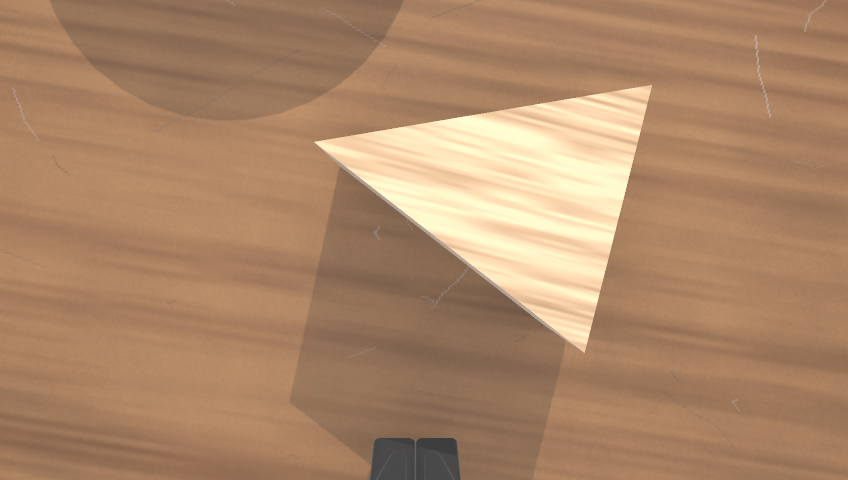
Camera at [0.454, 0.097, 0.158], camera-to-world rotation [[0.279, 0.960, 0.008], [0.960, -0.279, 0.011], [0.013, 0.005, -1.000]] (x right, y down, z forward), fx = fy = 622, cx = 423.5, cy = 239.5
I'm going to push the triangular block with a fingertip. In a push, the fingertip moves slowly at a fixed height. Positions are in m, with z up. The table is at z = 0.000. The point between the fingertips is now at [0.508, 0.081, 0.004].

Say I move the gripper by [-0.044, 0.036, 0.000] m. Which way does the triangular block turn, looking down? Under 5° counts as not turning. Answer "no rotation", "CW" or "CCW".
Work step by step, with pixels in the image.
The push goes from [415, 462] to [503, 253].
In the image, it goes mostly up.
The center of mass is at [502, 199]. Projected to the push's height, it's at [493, 203].
The push's line passes right of the center of mass.
Pushing up, right of the center of mass, turns it counterclockwise.
Answer: CCW

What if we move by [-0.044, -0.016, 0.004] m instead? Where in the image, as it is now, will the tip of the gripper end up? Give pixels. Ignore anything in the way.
[300, 313]
